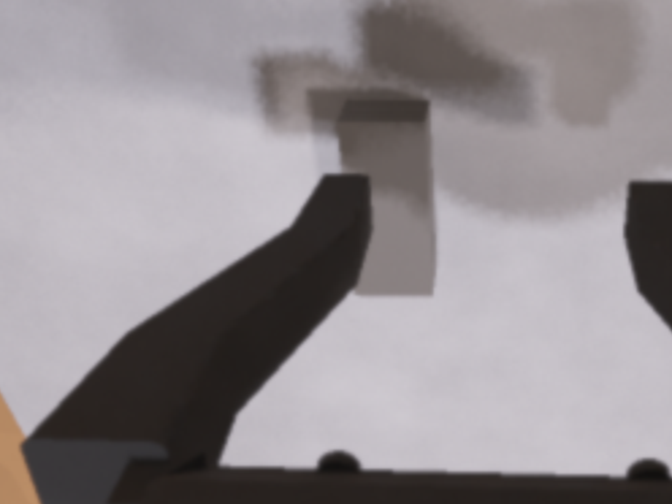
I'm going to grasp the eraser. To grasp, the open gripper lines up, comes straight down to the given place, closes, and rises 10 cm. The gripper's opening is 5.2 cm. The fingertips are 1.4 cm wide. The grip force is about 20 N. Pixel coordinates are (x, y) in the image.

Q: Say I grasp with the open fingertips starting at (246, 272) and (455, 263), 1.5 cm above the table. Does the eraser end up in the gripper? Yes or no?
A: No
